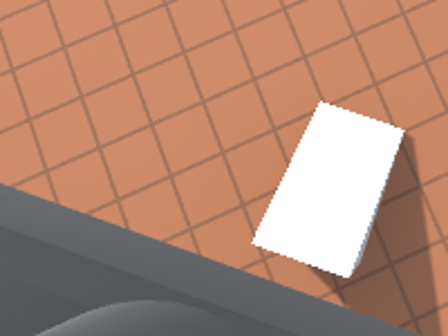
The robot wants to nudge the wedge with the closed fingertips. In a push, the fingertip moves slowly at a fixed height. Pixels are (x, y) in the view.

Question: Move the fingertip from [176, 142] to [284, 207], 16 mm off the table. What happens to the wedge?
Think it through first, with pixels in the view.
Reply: In the view, it goes mostly right.
The center of mass is at [329, 200]. Projected to the push's height, it's at [325, 202].
The push's line passes below the center of mass.
Pushing right, below the center of mass, turns it counterclockwise.
Answer: It slides, and turns counterclockwise by about 15° (seen from above).
